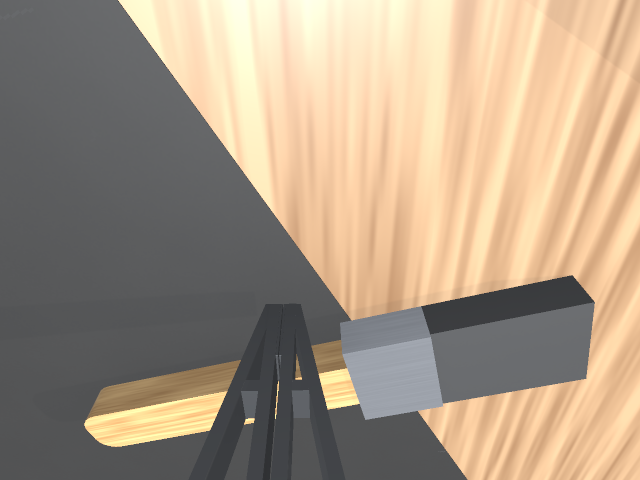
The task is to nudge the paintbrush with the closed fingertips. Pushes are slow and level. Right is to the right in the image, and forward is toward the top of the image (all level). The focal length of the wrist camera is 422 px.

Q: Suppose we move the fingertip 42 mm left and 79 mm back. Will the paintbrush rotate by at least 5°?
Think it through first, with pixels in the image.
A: The push goes from [284, 316] to [185, 465].
In the image, it goes mostly down.
The center of mass is at [350, 372].
The push's line passes left of the center of mass.
Pushing down, left of the center of mass, turns it counterclockwise.
Answer: Yes.

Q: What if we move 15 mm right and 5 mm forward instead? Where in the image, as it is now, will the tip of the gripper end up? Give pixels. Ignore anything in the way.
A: [334, 302]

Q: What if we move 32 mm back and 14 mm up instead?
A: [286, 427]

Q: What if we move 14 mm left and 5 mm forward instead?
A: [233, 304]
